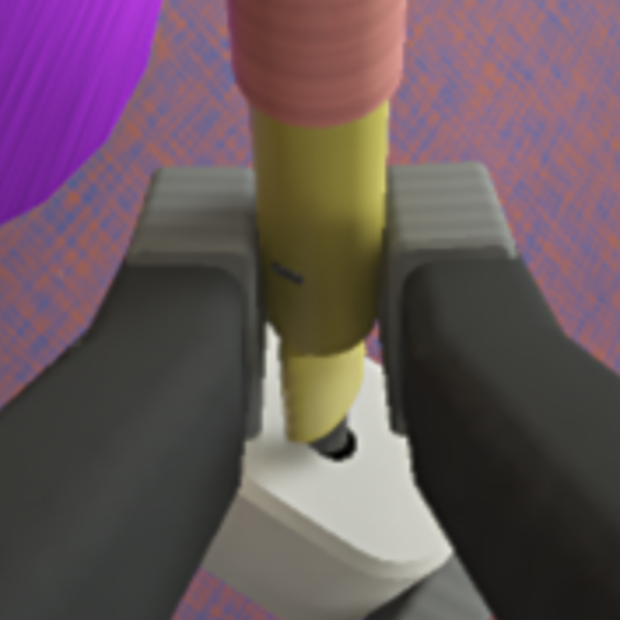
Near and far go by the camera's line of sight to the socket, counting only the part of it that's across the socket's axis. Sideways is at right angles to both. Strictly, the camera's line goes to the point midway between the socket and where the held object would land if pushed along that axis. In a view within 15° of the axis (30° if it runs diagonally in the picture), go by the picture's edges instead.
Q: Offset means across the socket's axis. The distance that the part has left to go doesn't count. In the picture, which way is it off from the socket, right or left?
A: left
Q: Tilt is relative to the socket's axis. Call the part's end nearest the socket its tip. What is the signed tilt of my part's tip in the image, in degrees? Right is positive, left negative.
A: 16°
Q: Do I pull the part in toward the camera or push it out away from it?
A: Push it out away from the camera, 0.8 mm.
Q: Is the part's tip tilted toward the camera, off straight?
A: No.
